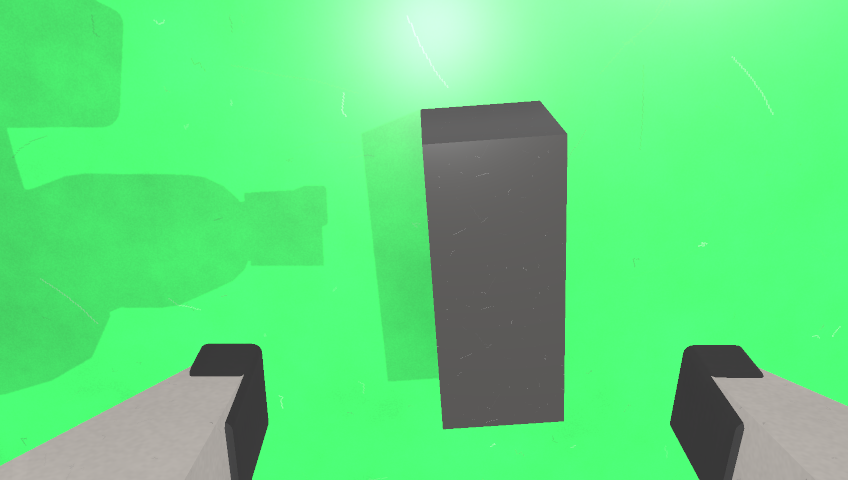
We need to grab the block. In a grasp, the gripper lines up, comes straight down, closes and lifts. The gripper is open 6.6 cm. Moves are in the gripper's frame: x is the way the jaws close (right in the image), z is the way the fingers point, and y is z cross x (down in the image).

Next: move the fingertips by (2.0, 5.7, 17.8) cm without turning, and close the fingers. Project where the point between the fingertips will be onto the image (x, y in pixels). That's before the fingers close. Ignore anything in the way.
(478, 254)

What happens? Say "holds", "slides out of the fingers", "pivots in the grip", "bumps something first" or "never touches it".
holds

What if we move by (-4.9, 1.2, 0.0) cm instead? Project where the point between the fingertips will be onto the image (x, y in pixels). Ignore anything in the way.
(176, 443)

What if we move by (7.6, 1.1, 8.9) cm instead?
(707, 238)

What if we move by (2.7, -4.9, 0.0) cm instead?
(685, 81)

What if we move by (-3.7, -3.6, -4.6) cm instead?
(60, 351)

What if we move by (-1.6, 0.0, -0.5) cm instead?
(368, 405)
